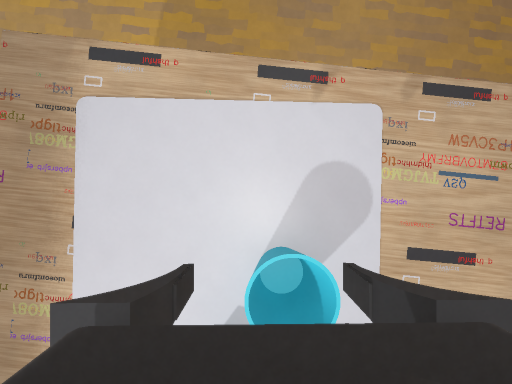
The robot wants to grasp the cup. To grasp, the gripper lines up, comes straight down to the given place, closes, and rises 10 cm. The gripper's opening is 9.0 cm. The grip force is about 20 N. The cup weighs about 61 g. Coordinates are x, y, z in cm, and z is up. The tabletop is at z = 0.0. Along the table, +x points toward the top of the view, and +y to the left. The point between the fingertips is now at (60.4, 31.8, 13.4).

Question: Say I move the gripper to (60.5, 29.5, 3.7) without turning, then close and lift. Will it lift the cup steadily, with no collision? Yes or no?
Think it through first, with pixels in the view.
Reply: Open fingertips: (240, 241) and (327, 240)
Their height above the table: 3.7 cm
Way in: clear.
The fingers overlap it by 4.1 cm from their tips.
They meet a corner or a slope.
That's too steep for friction to hold.
Answer: No

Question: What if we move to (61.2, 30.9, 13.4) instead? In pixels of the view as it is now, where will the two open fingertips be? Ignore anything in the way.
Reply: (209, 264) and (357, 263)

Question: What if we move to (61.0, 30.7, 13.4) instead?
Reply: (211, 266) and (359, 265)

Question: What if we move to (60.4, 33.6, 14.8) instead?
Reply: (153, 287) and (319, 286)

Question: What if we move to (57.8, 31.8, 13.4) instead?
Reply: (193, 320) and (342, 318)

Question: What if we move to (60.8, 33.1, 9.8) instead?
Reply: (188, 254) and (306, 253)

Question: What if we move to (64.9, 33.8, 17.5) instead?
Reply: (121, 208) and (333, 208)

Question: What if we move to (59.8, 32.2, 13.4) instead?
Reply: (187, 287) and (335, 286)

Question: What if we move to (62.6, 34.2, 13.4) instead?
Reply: (152, 241) and (302, 241)
